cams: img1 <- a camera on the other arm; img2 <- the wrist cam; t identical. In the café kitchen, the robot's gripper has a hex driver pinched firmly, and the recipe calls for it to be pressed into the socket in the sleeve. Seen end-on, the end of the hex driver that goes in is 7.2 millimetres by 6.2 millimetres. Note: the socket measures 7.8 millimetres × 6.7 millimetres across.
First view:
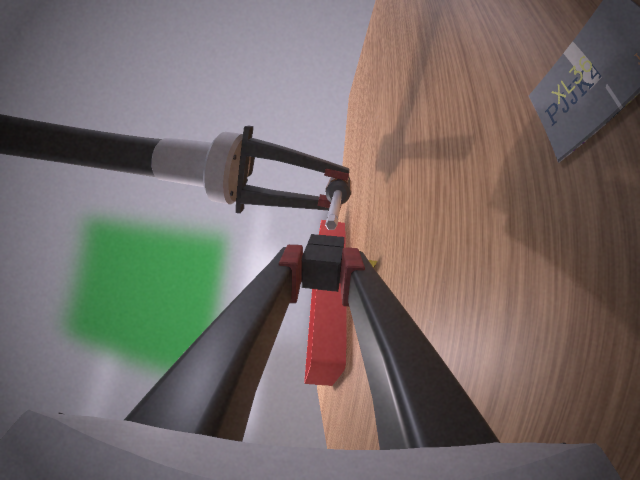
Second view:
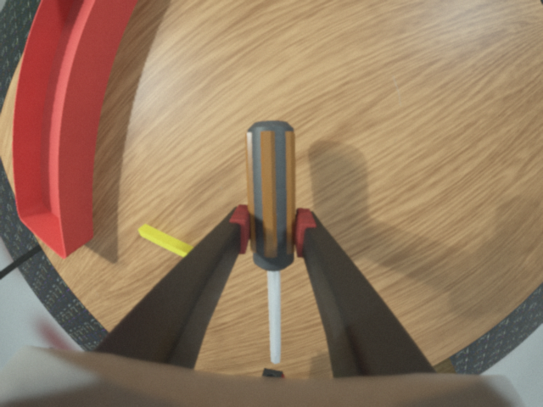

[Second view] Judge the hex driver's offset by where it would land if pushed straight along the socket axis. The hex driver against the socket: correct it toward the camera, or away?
away
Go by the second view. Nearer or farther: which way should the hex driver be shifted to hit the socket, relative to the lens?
Farther
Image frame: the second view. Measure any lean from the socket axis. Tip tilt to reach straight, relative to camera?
2° toward the camera.
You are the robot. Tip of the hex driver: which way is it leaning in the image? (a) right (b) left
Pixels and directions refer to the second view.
a
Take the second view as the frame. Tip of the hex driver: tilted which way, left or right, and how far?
5° to the right
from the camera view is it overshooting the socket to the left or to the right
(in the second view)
to the right
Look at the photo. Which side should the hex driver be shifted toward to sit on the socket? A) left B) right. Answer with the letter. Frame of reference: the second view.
A
